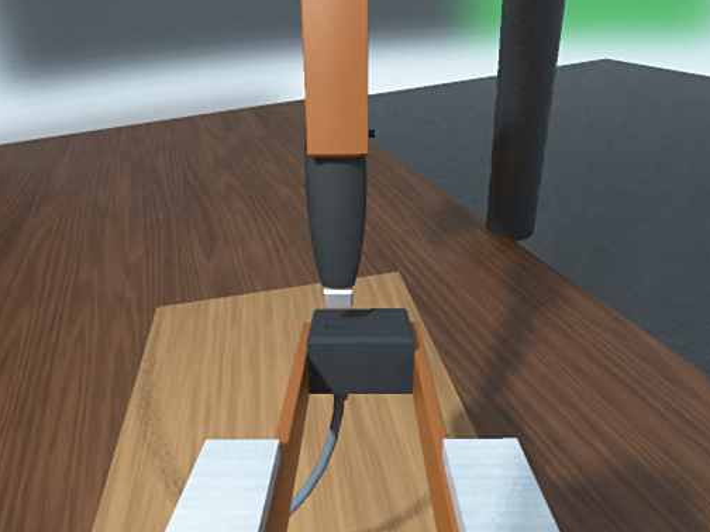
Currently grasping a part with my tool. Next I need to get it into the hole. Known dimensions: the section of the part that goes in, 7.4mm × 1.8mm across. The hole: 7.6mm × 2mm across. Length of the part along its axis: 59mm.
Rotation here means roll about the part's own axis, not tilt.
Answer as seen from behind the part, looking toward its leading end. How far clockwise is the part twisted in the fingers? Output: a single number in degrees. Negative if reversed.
0
